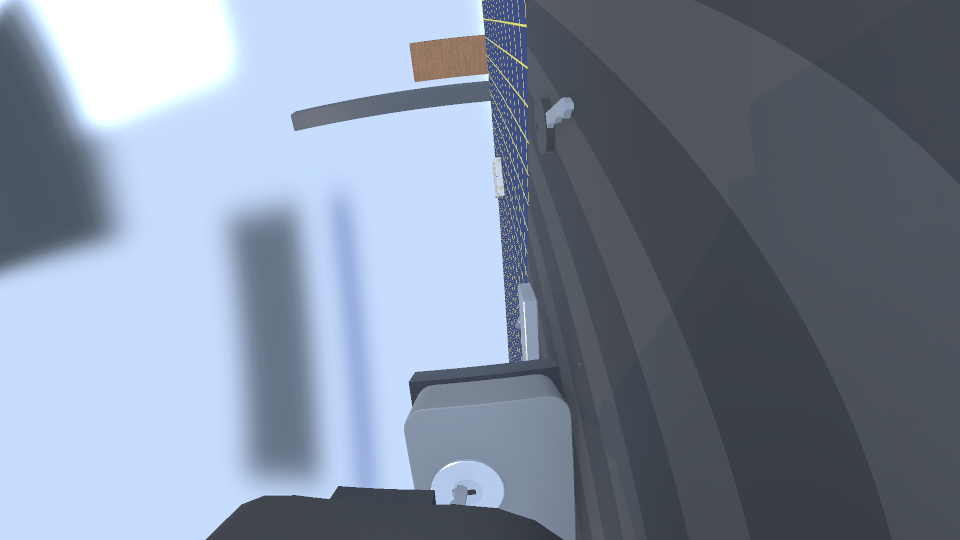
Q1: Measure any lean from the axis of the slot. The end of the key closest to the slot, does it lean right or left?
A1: It leans right.
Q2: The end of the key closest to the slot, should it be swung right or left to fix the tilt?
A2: It should be swung left.
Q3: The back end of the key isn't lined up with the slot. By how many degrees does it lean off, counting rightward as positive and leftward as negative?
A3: -2°
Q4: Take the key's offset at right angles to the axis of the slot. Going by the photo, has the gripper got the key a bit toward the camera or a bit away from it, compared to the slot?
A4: A bit toward the camera, 3.2 mm.
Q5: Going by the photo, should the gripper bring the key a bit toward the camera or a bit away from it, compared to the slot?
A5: A bit away from the camera, 3.2 mm.
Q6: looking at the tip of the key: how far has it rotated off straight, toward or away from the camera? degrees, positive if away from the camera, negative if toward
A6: +10°
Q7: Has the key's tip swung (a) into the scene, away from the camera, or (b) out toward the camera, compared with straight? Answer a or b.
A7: a
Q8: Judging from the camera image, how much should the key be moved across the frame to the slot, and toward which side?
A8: 3.1 mm toward the right
